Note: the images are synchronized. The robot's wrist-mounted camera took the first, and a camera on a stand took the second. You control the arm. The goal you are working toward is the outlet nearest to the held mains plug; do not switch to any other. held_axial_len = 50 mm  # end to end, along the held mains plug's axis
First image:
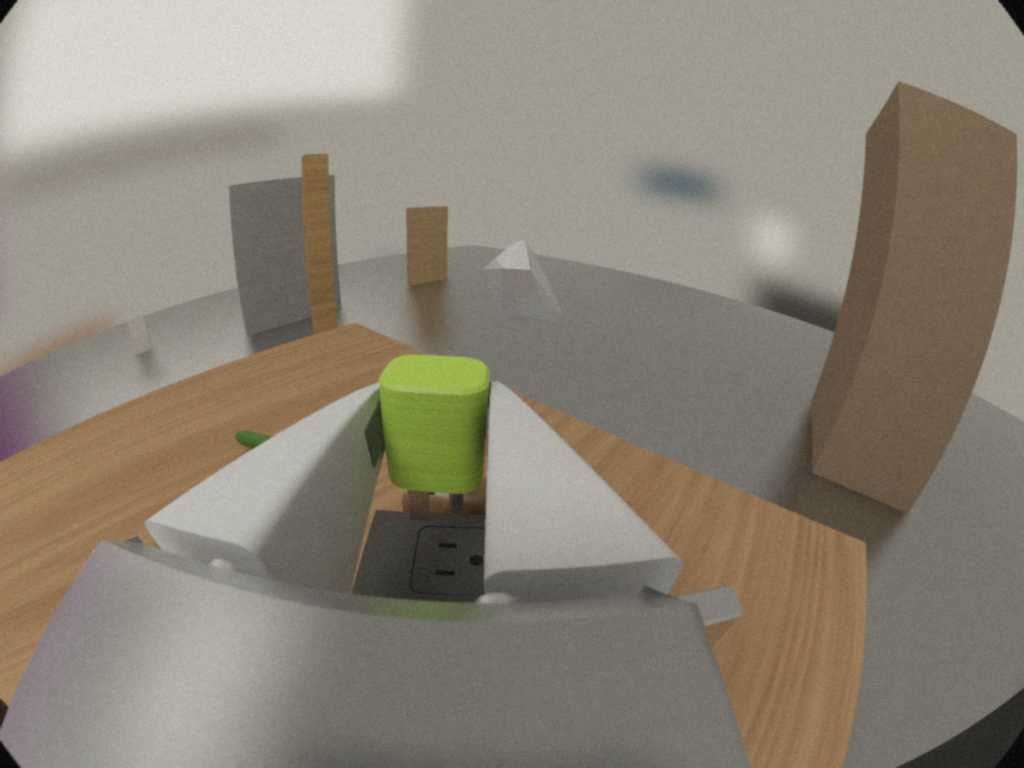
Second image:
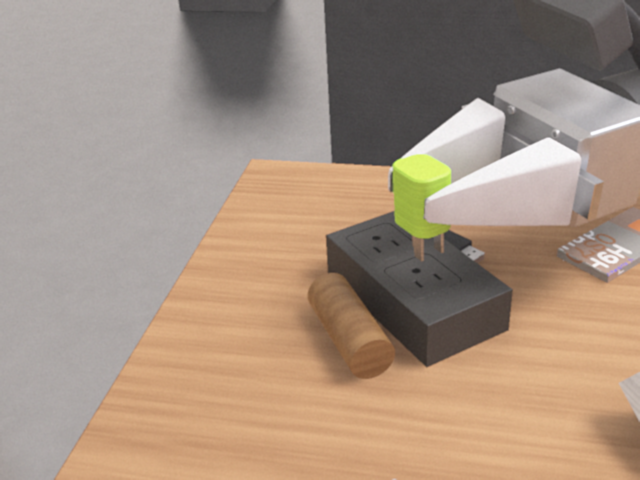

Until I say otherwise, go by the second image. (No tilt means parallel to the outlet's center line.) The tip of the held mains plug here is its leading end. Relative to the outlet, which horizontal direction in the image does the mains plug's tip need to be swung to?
Left

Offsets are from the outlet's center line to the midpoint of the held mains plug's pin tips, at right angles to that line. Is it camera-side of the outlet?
Yes.

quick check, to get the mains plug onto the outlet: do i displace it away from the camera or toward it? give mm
away from the camera, 8.3 mm
